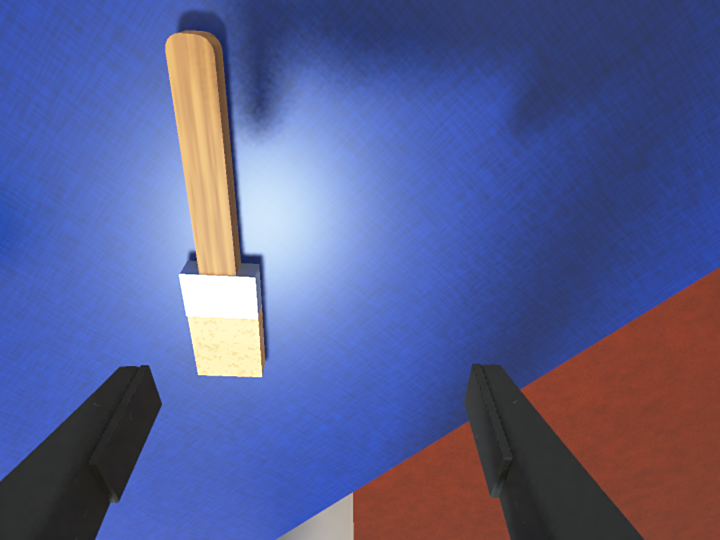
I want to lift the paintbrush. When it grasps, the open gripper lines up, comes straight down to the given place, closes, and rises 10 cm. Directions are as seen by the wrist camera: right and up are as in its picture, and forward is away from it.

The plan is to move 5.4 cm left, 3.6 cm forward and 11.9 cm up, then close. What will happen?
It's held firmly, and lifts cleanly.

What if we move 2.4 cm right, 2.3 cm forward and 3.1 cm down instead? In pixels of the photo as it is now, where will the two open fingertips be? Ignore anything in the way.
[255, 456] and [518, 454]

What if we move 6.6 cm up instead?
[156, 160] and [467, 163]
